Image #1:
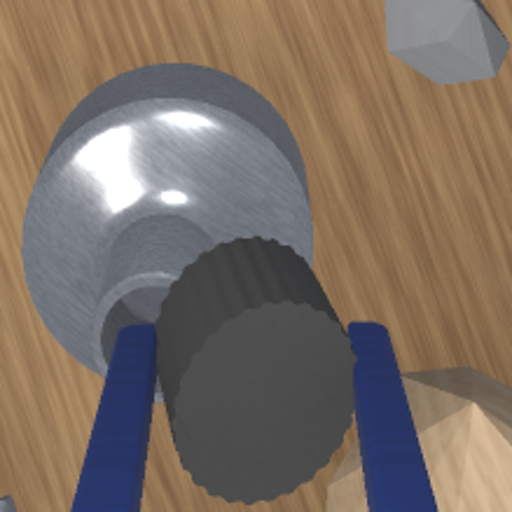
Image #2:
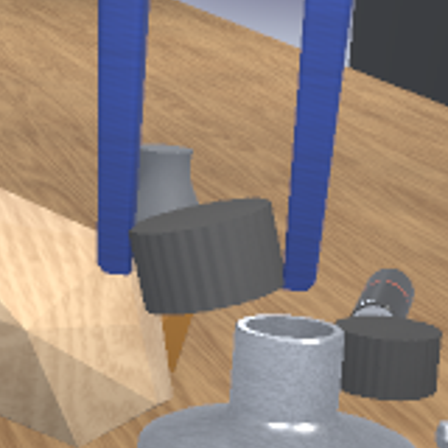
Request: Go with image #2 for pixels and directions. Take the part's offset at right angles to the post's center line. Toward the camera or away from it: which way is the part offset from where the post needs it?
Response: Toward
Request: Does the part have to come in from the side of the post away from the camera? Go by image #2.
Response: No
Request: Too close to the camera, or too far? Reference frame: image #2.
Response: Too close.
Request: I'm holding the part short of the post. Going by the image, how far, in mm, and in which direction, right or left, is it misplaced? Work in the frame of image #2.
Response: 14.2 mm, left
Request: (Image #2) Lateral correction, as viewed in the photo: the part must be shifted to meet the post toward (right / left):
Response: Right
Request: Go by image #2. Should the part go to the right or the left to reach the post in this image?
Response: The right
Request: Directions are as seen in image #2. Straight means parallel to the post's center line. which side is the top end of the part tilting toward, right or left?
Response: left
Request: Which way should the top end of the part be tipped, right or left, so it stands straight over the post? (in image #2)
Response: It should be tipped right.
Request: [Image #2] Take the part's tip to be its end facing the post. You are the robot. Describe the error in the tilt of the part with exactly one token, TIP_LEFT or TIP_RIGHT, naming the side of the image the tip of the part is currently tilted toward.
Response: TIP_RIGHT
